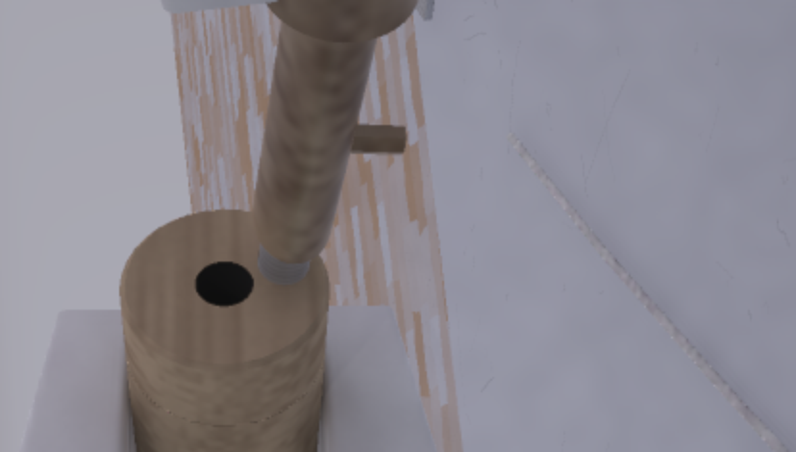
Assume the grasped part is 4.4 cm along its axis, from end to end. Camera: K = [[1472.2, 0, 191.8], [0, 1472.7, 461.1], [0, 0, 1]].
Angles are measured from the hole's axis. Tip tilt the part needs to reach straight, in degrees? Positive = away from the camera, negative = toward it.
-7°
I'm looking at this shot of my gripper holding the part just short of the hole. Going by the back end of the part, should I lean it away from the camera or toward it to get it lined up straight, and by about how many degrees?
Away from the camera, 7°
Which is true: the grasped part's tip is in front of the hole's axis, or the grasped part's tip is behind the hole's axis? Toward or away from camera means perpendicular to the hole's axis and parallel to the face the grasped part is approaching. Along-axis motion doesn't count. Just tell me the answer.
behind
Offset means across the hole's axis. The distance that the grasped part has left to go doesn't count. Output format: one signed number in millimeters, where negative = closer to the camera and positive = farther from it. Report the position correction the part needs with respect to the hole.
-1.5
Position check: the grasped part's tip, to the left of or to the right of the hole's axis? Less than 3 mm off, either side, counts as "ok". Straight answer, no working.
right
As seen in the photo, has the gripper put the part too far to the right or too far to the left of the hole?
It has put it too far to the right.
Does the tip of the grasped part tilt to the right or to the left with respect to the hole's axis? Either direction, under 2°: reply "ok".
left
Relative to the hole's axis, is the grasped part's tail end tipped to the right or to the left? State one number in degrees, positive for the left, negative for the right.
-5
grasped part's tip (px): (282, 264)
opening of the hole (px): (224, 283)
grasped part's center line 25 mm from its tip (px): (332, 12)
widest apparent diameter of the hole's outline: 59 px
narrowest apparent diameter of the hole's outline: 45 px
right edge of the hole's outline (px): (253, 283)
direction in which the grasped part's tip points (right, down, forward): [-0.06, 0.45, 0.89]
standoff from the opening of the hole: 0.4 mm
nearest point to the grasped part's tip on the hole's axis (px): (224, 280)
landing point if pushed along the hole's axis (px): (282, 268)
